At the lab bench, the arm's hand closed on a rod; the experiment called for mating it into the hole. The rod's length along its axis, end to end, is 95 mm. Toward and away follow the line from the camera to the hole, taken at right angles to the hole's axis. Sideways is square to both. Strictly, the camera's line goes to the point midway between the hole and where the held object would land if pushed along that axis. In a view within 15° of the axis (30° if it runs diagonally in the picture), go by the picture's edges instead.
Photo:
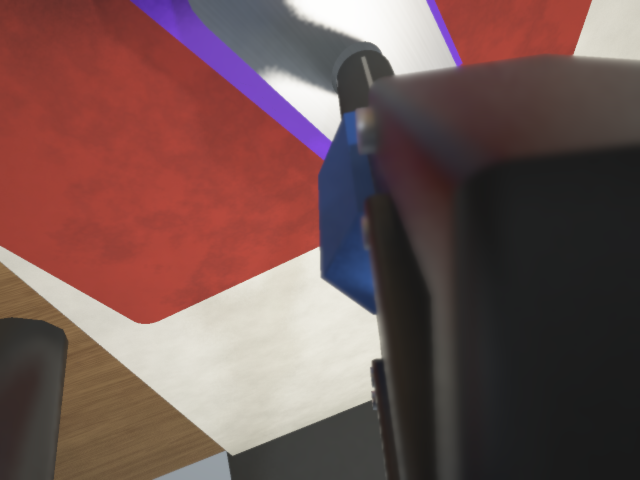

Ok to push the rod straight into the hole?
No. Tilt the rod's rear end 11° right and 16° to the far side, pivoting on its tip. Shift the rod 1.0 mm to the near side. Then push it straight in.
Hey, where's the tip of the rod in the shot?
(364, 80)
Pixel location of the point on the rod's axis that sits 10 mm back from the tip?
(367, 91)
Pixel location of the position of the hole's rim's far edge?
(374, 88)
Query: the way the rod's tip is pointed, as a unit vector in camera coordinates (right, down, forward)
[0.00, -0.72, 0.69]
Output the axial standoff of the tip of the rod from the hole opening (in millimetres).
5.3
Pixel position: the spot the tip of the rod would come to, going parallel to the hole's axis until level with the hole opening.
(358, 74)
